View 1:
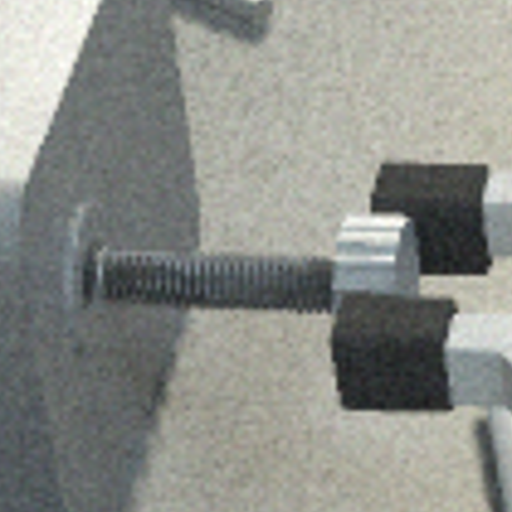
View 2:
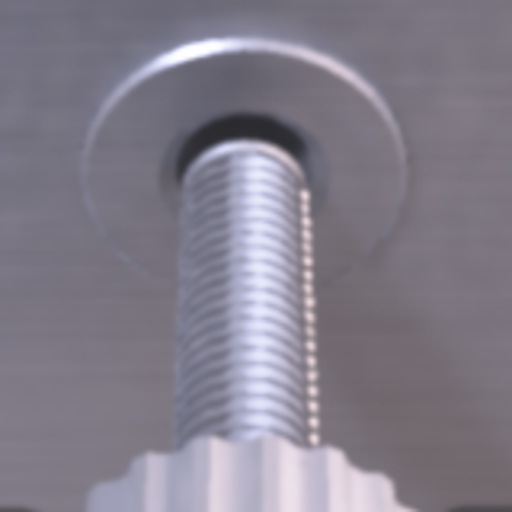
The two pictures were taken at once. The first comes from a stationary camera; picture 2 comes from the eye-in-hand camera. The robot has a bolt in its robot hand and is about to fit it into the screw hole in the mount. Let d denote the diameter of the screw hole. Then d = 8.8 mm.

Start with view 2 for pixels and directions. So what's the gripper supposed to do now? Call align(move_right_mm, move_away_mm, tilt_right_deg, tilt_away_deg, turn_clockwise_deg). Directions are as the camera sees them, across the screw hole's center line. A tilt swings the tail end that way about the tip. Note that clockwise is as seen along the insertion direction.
align(0.0, 0.3, 0, 0, 0)
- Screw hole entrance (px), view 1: (93, 278)
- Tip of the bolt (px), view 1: (103, 276)
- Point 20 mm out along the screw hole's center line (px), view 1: (243, 283)
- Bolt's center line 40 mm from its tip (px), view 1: (403, 288)
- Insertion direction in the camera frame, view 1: [-1.00, -0.04, 0.06]
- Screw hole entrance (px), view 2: (244, 179)
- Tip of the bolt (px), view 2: (244, 189)
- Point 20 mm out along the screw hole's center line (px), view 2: (245, 392)
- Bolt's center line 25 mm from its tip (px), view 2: (245, 467)
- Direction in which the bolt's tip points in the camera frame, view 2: [-0.02, -0.60, 0.80]
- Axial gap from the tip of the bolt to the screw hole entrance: 1.4 mm
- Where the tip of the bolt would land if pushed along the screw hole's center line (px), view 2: (244, 176)
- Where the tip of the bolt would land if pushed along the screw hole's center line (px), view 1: (93, 276)
